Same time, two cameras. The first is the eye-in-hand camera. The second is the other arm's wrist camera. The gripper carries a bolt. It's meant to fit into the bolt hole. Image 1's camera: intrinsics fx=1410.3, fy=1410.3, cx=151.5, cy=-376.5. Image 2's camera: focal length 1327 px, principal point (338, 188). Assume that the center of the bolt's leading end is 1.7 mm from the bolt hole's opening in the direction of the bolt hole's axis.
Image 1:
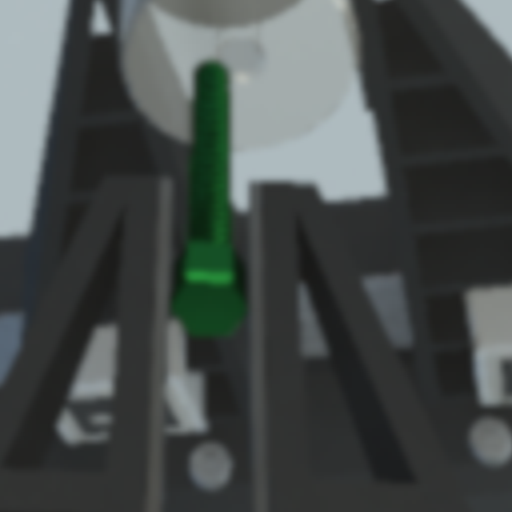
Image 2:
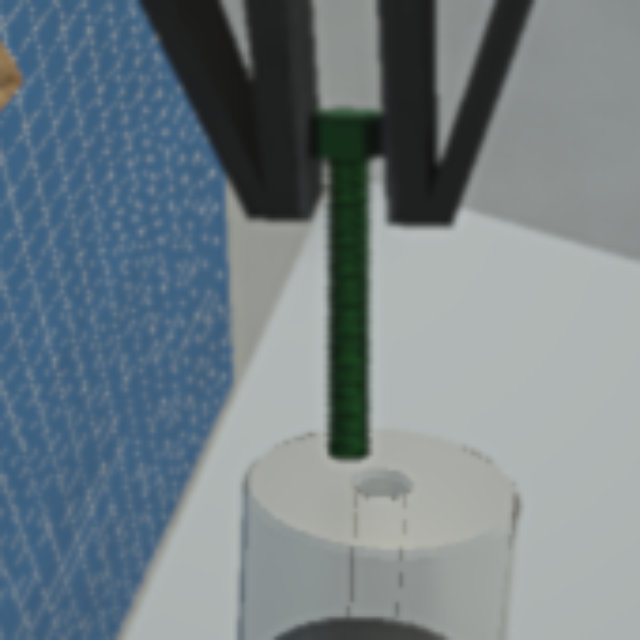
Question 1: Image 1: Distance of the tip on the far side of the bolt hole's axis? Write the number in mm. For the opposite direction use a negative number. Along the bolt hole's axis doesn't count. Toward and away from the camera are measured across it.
0
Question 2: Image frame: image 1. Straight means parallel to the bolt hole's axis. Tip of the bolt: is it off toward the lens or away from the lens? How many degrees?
Away from the lens, 3°
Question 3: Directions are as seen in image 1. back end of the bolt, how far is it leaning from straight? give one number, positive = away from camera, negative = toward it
-3°
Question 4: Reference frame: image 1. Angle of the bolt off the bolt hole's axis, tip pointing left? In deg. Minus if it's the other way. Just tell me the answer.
-3
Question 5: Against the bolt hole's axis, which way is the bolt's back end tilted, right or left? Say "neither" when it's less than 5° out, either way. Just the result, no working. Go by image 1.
neither
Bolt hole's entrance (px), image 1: (240, 60)
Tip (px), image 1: (211, 74)
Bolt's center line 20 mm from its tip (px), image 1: (209, 277)
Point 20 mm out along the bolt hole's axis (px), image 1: (265, 268)
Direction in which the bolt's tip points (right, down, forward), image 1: [0.05, -0.32, 0.95]
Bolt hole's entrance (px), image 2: (381, 482)
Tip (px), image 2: (348, 453)
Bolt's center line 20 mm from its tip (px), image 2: (348, 150)
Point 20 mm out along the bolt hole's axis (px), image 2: (401, 184)
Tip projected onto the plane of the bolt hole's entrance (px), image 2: (347, 477)
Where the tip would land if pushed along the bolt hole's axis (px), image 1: (210, 59)
